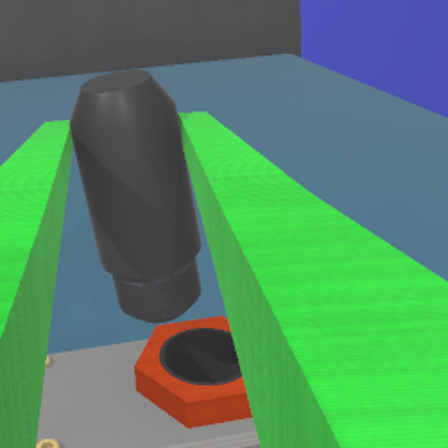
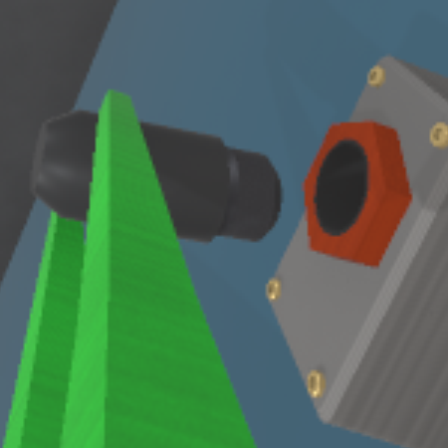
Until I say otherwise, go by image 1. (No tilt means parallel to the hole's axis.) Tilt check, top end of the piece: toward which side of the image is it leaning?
Left

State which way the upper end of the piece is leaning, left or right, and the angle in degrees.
Left, 7 degrees

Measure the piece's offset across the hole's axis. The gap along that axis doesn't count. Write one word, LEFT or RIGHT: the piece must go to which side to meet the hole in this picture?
RIGHT

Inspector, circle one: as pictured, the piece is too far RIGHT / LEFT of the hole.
Left

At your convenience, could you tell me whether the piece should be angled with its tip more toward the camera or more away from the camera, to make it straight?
Toward
